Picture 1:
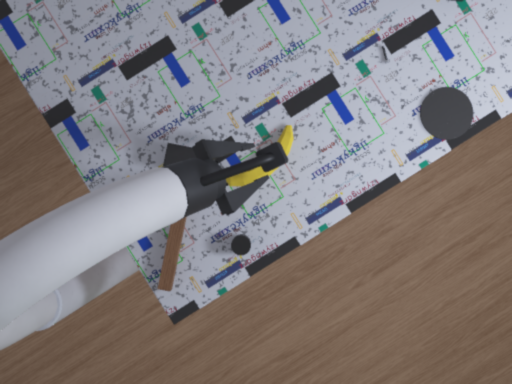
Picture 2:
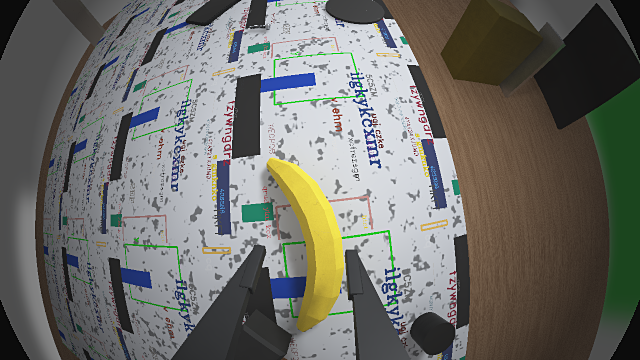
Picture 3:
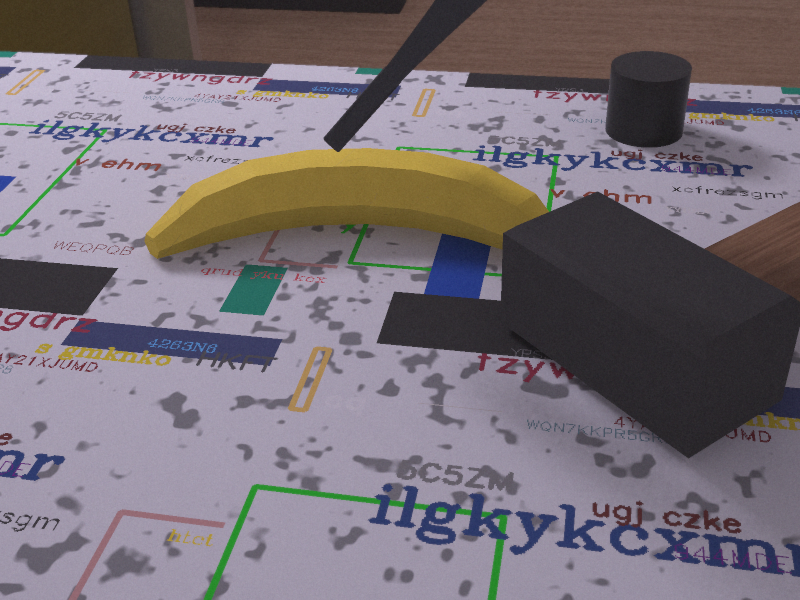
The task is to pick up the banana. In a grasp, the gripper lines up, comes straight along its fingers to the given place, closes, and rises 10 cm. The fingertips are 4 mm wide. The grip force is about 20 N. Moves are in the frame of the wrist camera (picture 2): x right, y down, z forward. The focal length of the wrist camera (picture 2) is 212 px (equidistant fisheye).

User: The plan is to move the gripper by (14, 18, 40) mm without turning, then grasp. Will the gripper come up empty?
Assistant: No

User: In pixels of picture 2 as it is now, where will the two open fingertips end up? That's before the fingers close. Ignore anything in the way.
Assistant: (295, 254) and (355, 256)

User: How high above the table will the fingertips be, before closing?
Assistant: 9 mm
